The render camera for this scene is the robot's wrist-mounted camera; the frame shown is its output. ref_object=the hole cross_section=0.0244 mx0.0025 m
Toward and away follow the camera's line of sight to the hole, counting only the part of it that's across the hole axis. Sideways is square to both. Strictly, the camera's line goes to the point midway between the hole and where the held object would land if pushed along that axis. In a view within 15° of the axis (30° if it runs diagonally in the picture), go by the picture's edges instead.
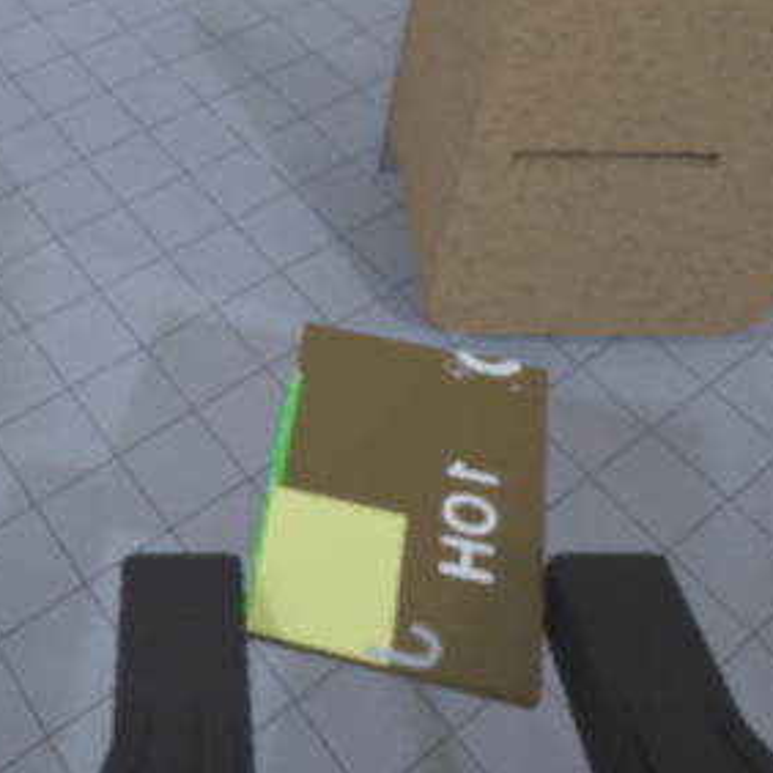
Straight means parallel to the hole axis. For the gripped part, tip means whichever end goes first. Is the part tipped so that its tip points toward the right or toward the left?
Its tip points toward the right.

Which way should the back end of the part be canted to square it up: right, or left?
It should be canted right.

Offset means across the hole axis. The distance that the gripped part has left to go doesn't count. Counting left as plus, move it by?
-24.9 mm

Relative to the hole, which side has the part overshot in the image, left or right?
Left

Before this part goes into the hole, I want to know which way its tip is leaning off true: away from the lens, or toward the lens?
Away from the lens

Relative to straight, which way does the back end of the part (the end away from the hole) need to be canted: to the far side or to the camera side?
Far side

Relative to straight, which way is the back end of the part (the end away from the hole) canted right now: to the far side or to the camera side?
Camera side
